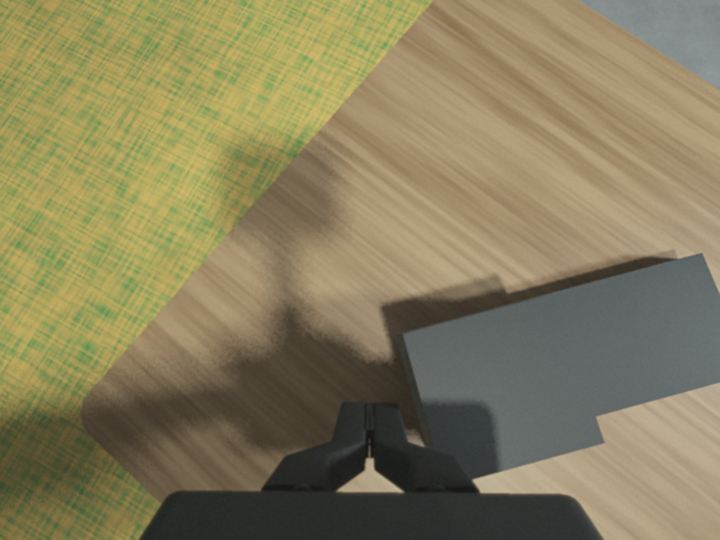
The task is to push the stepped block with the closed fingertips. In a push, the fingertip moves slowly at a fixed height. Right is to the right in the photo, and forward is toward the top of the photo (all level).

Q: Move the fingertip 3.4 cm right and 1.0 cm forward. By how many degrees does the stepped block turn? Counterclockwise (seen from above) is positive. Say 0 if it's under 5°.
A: 0
